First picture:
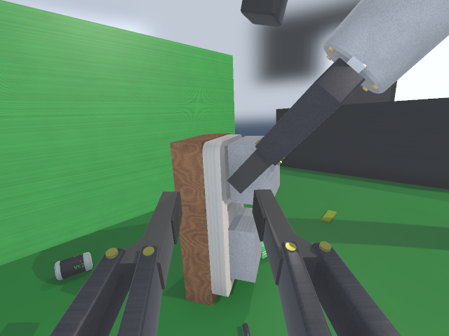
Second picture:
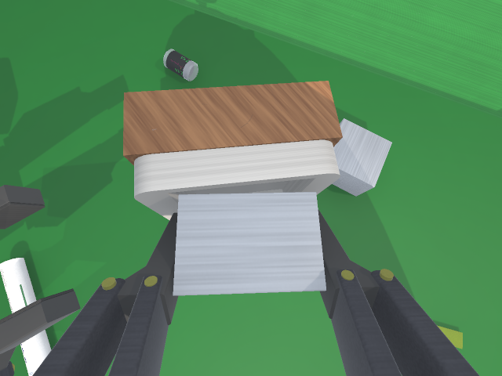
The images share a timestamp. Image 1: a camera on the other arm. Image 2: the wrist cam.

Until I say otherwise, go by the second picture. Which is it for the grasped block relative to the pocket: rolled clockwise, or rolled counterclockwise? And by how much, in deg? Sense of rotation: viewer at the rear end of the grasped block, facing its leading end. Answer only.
counterclockwise, 3°
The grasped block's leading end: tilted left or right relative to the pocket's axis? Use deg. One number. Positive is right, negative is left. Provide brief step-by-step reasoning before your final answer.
Leading end at (247, 206)
30 mm back along its center line: (248, 264)
If it were straight, that would be at (254, 263)
The difference has a component of 5.8 px left
At about 1.94 px/mm, that's 5.8 / 1.94 = 3.0 mm
Its rear end leans asin(3.0 / 30) = 6° that way, so its leading end points right
So: 6
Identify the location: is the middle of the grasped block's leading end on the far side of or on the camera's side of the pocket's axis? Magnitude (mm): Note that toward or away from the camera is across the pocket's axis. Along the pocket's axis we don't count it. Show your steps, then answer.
The second picture: leading end at (247, 206), pocket at (241, 201)
The first picture: leading end at (238, 166), pocket at (234, 172)
Let g be the gap along the axis, d the offset away from the second picture's camera, and s the offset to the right in the second picture
s ≈ 2.9 mm
In the second picture it looks 3.2 mm out along the axis: 0.98 g + 0.22 d = 3.2
In the first picture it looks -6.2 mm across the axis (down is positive): 0.94 d - 0.33 s = -6.2
Solving: g = 4.5 mm, d = -5.6 mm
So: camera's side, 5.6 mm
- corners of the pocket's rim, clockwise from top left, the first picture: (224, 146), (240, 138), (241, 190), (227, 212)
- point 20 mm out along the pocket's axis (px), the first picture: (252, 172)
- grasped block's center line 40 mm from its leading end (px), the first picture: (275, 168)
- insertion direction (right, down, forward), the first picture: [-0.95, -0.03, 0.30]
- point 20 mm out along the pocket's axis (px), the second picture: (245, 236)
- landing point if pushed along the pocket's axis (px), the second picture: (246, 199)
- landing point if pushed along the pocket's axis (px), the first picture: (234, 166)
